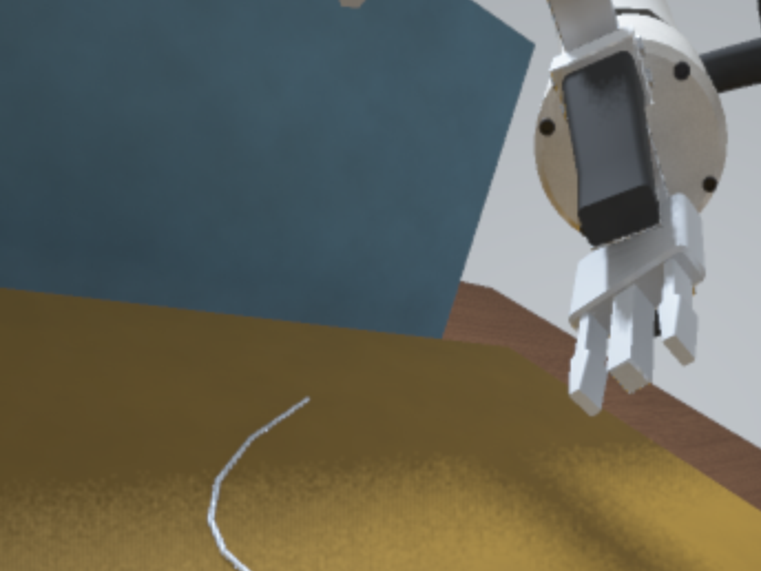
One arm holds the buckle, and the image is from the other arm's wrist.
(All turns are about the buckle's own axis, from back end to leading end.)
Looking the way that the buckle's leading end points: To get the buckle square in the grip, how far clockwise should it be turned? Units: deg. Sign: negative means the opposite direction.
-18

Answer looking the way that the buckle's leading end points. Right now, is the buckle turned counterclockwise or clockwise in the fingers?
clockwise
